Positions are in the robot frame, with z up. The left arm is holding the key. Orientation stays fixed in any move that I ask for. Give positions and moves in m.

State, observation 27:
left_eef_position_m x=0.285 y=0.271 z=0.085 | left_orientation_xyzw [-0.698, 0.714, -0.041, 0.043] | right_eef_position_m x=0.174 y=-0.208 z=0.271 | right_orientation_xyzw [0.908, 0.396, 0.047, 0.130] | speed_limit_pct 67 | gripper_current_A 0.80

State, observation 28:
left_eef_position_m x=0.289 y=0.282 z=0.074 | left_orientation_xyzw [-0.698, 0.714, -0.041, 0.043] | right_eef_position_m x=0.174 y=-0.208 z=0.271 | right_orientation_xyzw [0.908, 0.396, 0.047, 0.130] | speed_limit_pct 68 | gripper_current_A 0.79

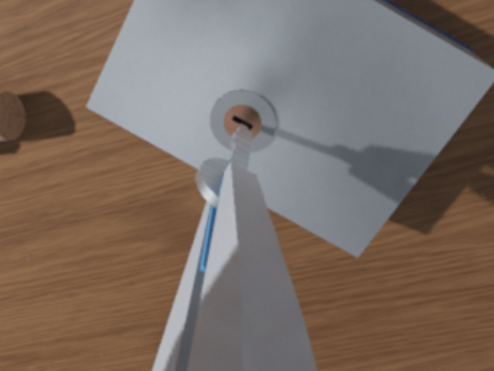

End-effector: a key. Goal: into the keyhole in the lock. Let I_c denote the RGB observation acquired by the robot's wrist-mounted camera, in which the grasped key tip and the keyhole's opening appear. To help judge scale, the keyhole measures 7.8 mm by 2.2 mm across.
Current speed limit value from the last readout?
68%
